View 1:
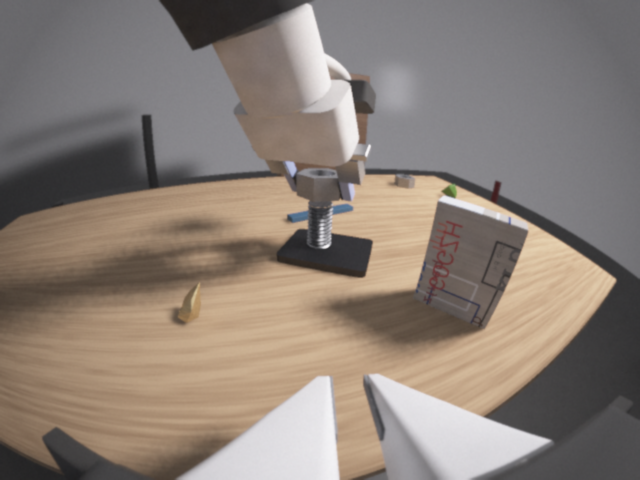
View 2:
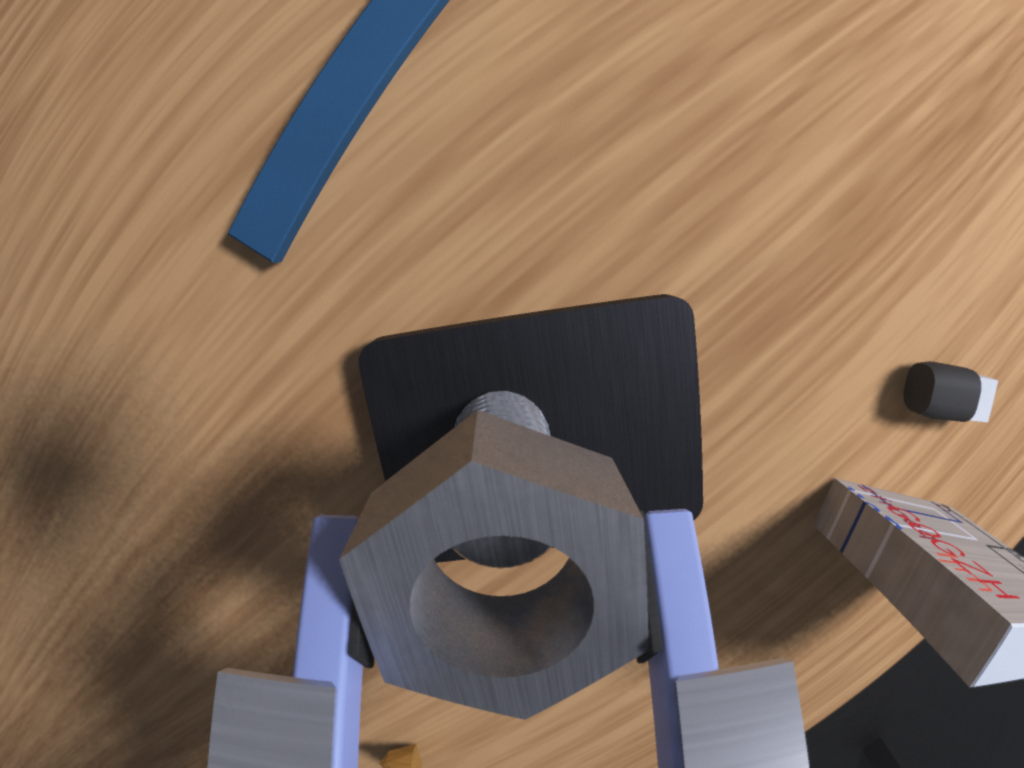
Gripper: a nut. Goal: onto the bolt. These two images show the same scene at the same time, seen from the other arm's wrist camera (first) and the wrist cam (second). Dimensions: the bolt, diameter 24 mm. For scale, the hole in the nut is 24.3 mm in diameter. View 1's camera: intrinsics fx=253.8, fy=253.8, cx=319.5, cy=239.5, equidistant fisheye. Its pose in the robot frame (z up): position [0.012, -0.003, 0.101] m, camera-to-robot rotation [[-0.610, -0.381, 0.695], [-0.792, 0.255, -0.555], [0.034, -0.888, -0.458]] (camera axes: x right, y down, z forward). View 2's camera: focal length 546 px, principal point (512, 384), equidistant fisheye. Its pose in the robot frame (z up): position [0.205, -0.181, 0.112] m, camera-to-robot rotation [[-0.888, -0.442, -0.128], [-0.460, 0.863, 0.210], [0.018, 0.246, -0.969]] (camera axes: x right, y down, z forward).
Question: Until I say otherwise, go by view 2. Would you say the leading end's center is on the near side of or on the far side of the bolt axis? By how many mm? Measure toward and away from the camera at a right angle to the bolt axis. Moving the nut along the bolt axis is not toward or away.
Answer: 0.0 mm

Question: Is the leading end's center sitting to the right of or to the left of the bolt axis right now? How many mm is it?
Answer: 0.0 mm

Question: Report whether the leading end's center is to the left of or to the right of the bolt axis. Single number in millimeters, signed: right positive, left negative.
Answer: 0.0
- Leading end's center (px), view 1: (320, 194)
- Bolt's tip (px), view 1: (320, 202)
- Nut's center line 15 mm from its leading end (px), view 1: (321, 178)
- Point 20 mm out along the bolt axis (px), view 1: (321, 181)
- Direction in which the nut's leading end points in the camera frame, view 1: [-0.04, 0.89, 0.46]
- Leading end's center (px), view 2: (501, 537)
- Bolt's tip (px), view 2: (501, 516)
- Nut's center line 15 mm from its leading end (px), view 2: (501, 590)
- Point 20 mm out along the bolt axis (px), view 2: (501, 581)
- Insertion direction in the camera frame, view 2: [-0.02, -0.25, 0.97]
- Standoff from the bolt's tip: 7.3 mm
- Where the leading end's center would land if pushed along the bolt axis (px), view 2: (501, 516)
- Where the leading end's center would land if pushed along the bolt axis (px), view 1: (320, 202)
